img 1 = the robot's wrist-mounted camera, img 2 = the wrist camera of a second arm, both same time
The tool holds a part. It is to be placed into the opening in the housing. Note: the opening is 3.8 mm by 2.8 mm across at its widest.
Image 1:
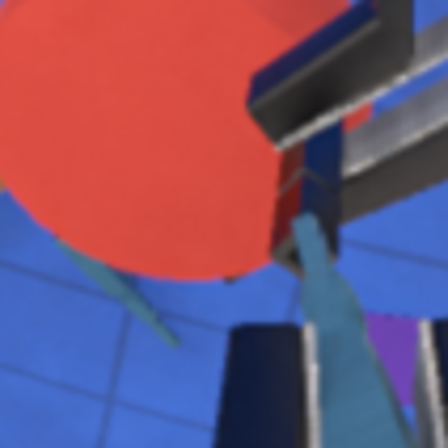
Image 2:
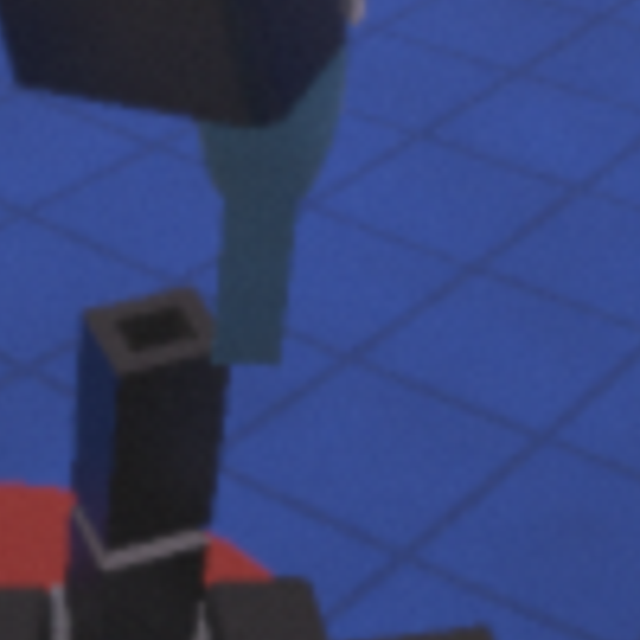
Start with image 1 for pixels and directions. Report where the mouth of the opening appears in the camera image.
(303, 258)
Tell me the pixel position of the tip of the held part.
(307, 227)
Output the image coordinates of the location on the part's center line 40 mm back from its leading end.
(366, 428)
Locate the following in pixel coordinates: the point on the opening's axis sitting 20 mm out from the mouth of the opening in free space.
(295, 357)
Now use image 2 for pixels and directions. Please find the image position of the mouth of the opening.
(156, 328)
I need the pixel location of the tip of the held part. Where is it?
(246, 347)
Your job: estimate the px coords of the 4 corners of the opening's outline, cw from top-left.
(113, 320), (179, 305), (199, 336), (132, 352)
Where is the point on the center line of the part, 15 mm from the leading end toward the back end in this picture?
(264, 151)
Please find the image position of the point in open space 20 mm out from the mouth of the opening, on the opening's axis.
(180, 17)
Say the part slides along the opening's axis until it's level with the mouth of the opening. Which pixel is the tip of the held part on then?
(243, 369)
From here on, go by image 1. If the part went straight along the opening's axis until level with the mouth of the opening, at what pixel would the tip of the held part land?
(308, 220)
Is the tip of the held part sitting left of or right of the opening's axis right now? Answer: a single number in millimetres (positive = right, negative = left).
0
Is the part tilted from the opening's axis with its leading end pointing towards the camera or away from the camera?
Away
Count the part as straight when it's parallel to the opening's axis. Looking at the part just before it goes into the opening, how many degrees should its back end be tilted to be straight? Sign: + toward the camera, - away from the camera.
-4°
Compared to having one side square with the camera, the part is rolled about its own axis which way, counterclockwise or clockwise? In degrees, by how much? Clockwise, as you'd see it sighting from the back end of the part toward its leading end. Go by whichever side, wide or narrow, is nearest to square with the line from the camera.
Can't tell exactly from this view: somewhere between 16° clockwise and 26° counterclockwise. A closer look or another angle would help.
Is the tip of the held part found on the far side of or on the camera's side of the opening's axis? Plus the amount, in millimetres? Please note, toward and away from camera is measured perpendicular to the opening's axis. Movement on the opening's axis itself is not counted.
Camera's side, 5 mm
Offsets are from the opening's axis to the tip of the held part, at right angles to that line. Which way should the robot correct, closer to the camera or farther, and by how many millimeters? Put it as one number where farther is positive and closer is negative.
+5 mm
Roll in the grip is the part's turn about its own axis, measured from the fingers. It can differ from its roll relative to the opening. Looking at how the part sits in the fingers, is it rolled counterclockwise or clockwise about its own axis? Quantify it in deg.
Can't tell exactly from this view: probably between 19° counterclockwise and 49° counterclockwise. A closer look or another angle would help.
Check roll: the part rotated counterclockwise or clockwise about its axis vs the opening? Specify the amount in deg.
Can't tell exactly from this view: somewhere between 39° clockwise and 8° clockwise. I'd look again from closer, or from another side.
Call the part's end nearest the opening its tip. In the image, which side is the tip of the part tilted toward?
Left
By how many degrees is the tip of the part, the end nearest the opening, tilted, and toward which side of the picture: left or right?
10° to the left
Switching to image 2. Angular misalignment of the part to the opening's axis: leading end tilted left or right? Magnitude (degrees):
Right, 1°
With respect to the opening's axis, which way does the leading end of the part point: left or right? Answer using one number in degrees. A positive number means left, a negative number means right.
-1
